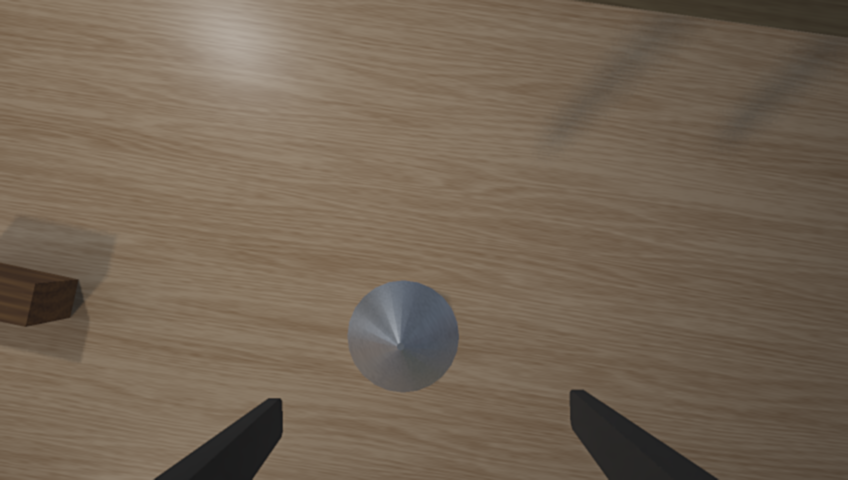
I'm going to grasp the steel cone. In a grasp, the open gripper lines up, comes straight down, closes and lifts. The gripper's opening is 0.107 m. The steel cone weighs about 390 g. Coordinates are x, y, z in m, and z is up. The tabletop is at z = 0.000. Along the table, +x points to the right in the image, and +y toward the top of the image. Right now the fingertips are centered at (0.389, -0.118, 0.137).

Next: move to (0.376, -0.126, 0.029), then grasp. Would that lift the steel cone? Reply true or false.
false

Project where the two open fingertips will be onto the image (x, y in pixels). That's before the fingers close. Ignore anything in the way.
(319, 358) and (489, 354)

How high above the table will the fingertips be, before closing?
0.029 m

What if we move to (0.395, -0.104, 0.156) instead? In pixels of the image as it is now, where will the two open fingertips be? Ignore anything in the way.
(280, 397) and (608, 388)

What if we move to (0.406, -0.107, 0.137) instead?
(326, 386) and (613, 378)

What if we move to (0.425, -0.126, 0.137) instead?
(378, 435) and (666, 428)

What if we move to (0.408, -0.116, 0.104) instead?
(347, 380) and (585, 374)

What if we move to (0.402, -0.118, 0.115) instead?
(330, 395) and (583, 388)

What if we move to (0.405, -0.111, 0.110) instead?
(338, 374) and (582, 367)

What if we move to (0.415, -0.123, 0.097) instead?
(366, 392) and (595, 386)
